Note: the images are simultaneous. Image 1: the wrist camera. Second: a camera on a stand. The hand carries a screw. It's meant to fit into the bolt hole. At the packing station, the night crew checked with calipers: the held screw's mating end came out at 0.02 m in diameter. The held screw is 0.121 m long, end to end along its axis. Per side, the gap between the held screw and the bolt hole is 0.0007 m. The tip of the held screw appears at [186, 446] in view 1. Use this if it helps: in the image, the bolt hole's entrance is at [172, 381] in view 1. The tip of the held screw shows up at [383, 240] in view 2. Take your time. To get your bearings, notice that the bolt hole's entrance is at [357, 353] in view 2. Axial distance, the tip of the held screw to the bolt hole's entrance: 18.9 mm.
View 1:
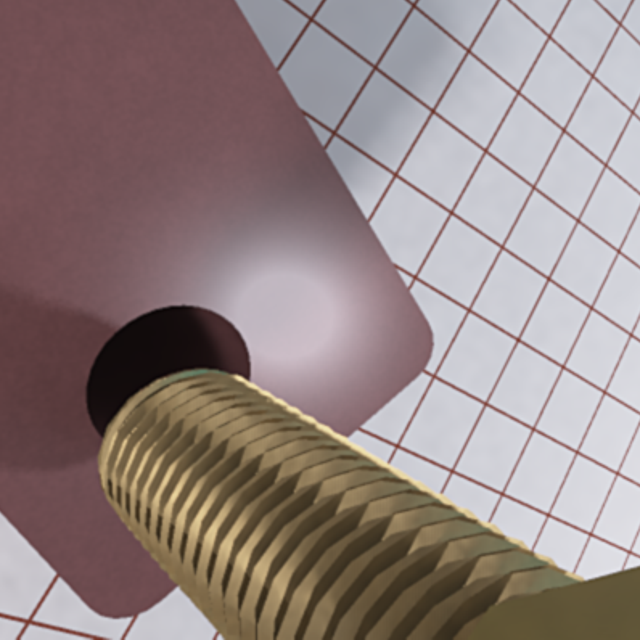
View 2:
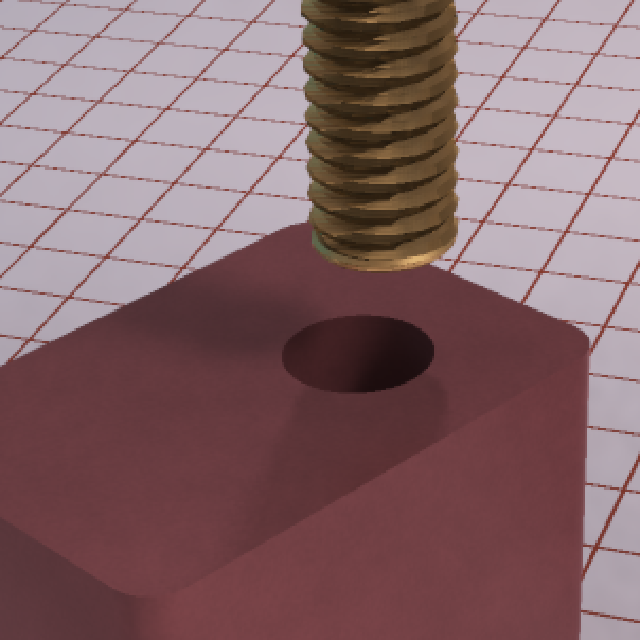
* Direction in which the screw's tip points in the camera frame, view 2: [0.07, 0.79, 0.60]
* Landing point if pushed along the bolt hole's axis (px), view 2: [387, 363]
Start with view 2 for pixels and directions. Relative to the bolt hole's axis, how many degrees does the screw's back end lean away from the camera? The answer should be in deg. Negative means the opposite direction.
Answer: 0
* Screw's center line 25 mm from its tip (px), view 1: [266, 512]
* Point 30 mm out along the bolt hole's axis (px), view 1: [254, 436]
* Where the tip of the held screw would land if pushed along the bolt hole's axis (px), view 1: [141, 410]
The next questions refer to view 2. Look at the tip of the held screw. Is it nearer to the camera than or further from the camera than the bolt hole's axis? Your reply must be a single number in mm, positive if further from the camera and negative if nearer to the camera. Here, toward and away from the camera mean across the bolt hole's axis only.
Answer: -3
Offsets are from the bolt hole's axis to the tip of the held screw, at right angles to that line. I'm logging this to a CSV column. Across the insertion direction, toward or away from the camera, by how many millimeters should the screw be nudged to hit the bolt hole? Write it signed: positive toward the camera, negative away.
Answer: -3
